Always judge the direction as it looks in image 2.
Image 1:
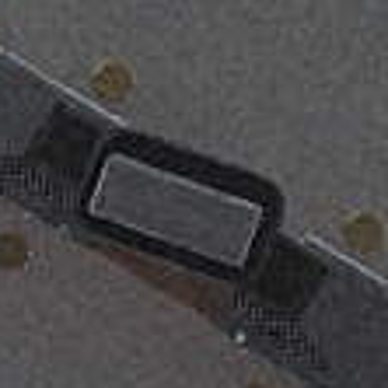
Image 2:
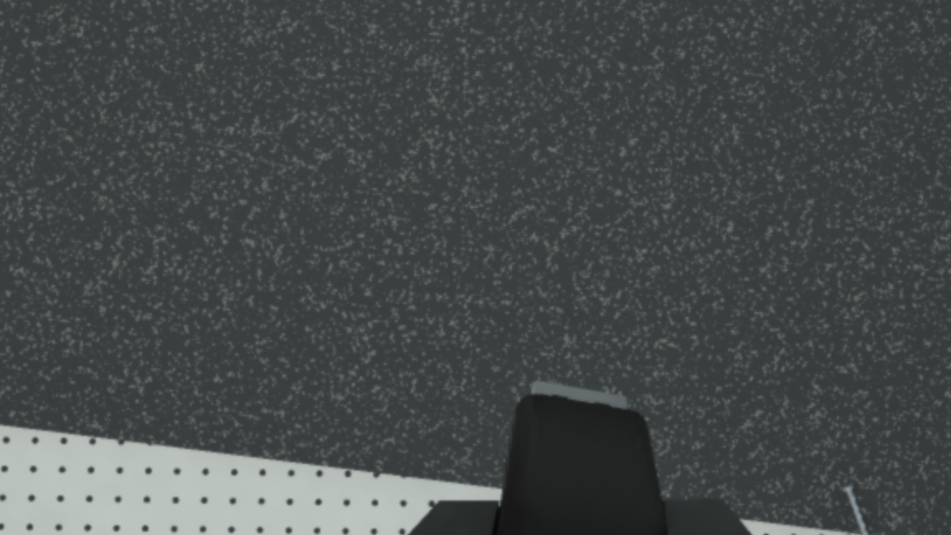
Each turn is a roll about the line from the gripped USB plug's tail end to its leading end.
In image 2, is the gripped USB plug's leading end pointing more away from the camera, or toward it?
Away
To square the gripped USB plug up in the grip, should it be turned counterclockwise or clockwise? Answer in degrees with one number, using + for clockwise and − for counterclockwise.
-11.3
